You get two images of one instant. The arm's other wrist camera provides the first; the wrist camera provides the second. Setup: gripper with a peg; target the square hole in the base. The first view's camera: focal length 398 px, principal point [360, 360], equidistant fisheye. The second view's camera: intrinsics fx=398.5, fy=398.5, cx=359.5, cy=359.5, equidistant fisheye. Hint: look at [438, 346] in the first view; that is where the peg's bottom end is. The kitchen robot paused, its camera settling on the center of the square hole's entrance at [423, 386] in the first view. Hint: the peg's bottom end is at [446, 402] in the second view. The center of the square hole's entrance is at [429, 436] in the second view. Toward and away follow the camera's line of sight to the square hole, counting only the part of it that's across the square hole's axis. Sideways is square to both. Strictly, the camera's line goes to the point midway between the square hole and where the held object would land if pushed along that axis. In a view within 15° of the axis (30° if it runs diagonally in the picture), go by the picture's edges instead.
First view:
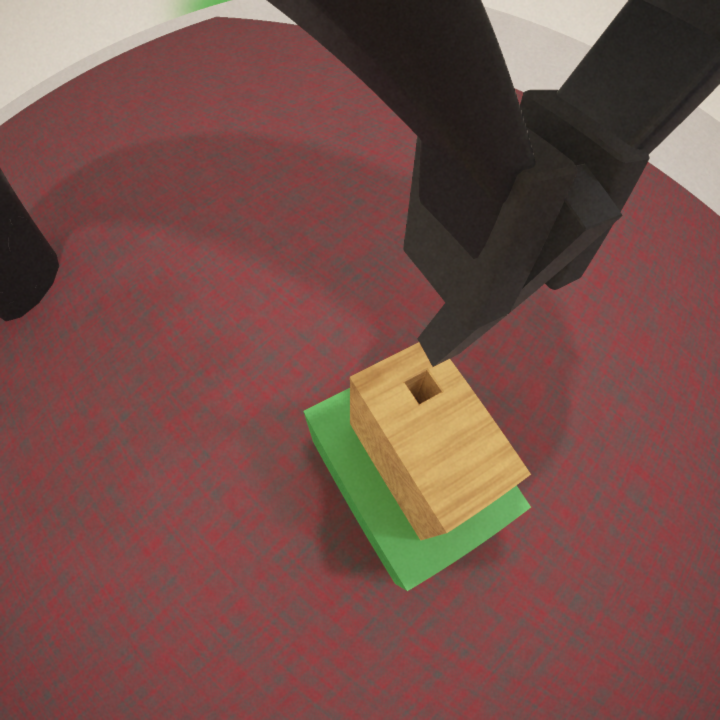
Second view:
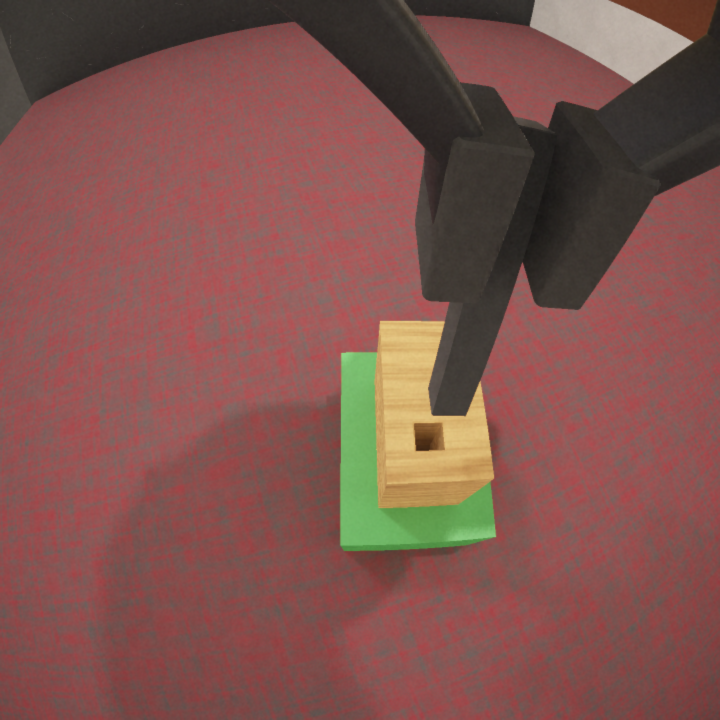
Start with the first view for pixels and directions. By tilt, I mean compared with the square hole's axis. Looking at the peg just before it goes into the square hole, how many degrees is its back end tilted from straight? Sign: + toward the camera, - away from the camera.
+11°

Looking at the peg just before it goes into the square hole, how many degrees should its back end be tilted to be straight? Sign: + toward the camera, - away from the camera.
-11°

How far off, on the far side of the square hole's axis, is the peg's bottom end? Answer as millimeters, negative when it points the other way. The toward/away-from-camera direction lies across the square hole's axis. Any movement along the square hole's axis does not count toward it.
0

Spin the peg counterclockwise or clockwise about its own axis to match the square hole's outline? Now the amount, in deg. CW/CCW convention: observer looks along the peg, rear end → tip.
counterclockwise, 2°

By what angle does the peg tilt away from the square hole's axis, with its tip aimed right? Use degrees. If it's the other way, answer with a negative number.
-10

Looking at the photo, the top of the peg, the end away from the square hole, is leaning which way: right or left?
right

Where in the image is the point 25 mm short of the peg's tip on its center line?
[482, 302]

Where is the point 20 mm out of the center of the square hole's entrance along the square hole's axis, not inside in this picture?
[437, 348]

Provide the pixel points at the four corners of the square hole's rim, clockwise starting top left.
[404, 381], [427, 369], [442, 391], [419, 404]

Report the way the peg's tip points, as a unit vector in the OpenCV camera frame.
[-0.11, 0.25, 0.96]

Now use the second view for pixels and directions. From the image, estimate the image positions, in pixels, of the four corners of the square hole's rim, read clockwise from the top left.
[413, 422], [442, 421], [445, 449], [415, 450]

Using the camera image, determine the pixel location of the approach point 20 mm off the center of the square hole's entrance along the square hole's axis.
[445, 403]

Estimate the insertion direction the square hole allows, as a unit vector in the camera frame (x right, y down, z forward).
[-0.01, 0.50, 0.86]

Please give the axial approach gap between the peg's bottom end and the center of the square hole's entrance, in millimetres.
21 mm

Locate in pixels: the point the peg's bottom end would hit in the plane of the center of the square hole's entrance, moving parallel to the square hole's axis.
[429, 436]

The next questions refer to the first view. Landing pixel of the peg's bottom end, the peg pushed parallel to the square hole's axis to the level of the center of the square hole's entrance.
[423, 386]
